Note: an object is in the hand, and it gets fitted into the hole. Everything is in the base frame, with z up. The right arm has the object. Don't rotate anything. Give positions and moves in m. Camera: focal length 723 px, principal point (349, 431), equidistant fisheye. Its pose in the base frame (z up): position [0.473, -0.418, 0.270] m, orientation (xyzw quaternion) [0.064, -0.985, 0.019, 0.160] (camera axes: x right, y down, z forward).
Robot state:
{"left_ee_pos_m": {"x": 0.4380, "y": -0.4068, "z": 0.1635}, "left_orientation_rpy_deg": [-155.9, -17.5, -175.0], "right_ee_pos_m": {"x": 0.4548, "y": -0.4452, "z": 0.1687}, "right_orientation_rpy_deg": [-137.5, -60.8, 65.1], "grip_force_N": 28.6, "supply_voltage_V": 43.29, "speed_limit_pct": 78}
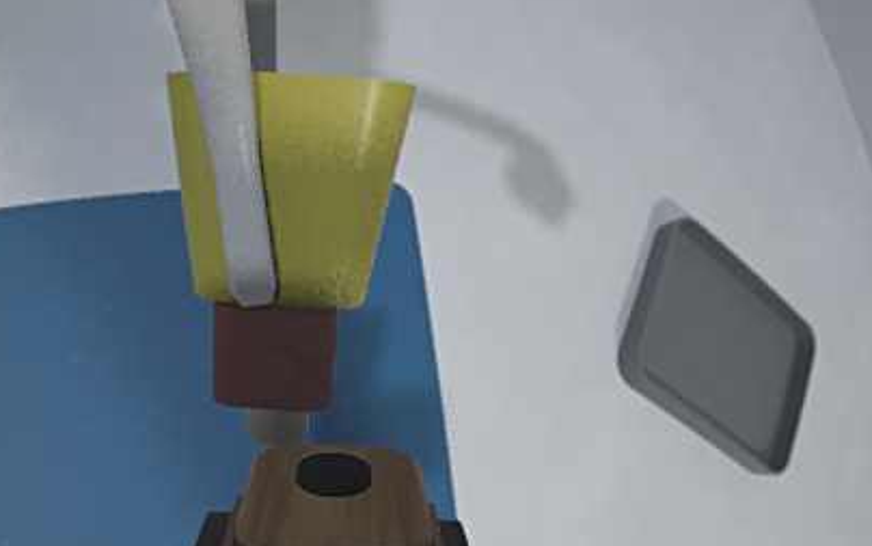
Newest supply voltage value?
43.29 V
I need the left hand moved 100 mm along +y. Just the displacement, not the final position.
{"x": 0.0000, "y": 0.1000, "z": 0.0000}
